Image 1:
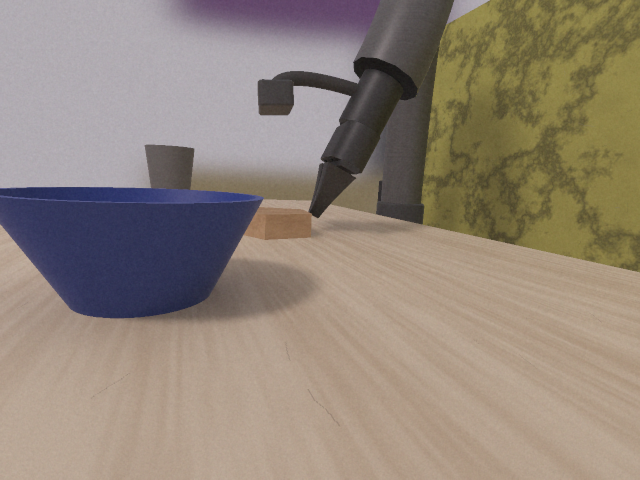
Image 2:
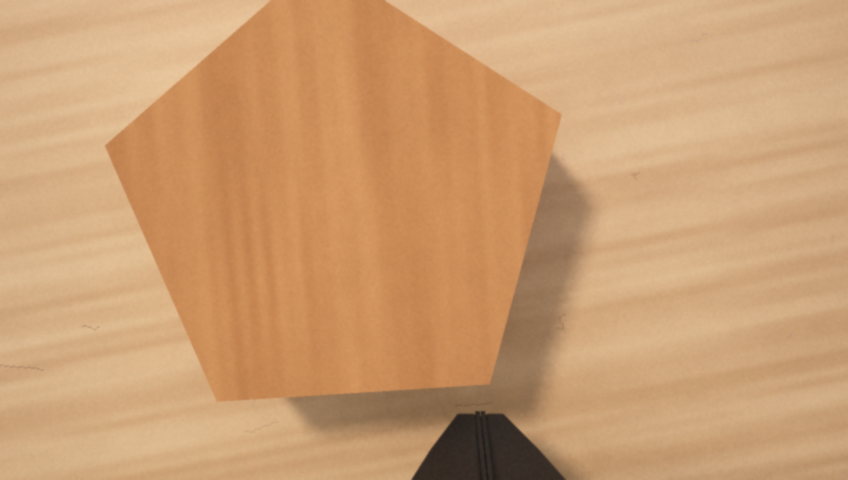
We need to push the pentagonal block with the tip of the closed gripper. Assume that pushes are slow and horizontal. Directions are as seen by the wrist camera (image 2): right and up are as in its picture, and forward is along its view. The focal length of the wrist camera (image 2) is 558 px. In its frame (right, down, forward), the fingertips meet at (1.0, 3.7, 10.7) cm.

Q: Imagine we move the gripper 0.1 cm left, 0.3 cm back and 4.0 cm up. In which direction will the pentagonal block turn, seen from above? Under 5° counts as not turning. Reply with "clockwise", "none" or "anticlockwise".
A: anticlockwise
